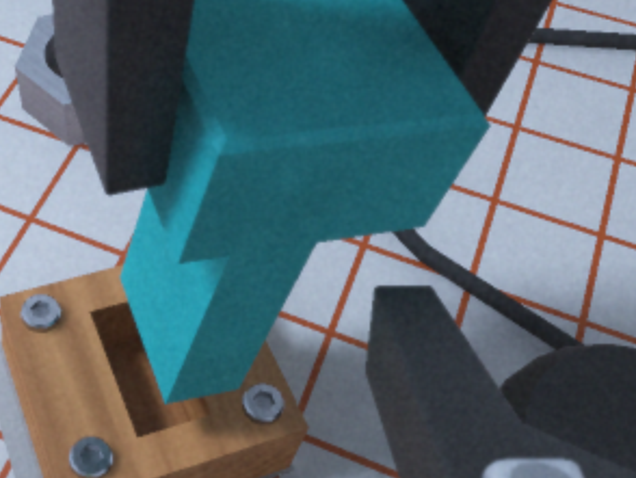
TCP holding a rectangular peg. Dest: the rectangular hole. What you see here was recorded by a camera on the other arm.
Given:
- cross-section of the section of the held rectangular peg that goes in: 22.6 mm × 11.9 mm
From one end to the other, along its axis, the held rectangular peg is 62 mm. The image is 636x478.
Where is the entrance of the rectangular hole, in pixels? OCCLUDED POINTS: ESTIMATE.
x=148, y=361
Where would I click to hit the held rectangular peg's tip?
x=176, y=334
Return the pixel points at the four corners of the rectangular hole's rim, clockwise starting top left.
x=89, y=311, x=158, y=292, x=211, y=414, x=137, y=438
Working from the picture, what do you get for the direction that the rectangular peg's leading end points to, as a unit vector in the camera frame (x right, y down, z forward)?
[-0.21, 0.66, 0.73]
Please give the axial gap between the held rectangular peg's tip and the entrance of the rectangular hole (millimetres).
6.9 mm
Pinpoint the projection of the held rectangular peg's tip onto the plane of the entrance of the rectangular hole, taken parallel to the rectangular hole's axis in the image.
x=171, y=356
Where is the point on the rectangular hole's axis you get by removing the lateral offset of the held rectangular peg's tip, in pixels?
x=152, y=339
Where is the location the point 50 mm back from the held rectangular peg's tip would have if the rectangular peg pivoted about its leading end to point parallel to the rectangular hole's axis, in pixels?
x=223, y=114
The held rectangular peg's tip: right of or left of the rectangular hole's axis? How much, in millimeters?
right, 3.4 mm
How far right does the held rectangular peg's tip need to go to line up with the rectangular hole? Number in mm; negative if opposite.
-3.4
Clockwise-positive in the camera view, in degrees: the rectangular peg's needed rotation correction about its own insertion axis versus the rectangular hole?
-2.4°
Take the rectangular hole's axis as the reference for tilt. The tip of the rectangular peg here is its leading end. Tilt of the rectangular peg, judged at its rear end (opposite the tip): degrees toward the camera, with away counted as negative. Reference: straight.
-3.8°
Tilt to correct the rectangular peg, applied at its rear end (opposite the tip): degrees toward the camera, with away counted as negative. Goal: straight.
3.8°
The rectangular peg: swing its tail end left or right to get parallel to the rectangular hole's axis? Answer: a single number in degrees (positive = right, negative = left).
-5.9
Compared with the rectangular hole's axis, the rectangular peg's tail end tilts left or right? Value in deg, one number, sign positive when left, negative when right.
-5.9
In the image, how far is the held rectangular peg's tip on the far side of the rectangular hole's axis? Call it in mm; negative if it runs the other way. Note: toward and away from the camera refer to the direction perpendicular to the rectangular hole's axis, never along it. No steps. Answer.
1.8
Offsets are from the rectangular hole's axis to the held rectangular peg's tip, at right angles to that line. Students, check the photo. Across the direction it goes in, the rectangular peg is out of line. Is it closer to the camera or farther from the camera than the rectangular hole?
Farther
